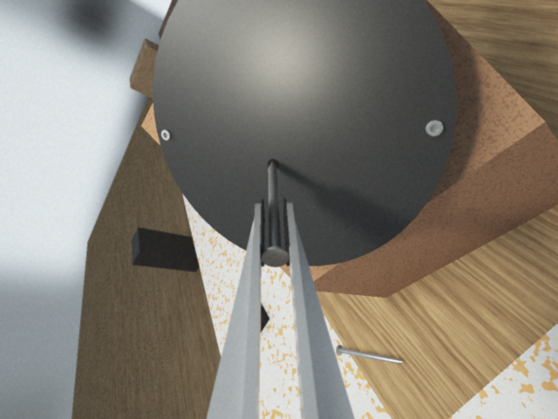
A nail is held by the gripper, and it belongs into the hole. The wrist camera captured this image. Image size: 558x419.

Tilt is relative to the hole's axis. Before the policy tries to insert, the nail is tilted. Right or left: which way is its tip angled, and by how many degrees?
Left, 24 degrees

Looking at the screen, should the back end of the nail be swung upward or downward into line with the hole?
upward

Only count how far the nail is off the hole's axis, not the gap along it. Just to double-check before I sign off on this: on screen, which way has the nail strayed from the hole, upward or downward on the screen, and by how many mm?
Upward, 2.0 mm

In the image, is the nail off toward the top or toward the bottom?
Top

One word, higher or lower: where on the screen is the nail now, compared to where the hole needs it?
higher
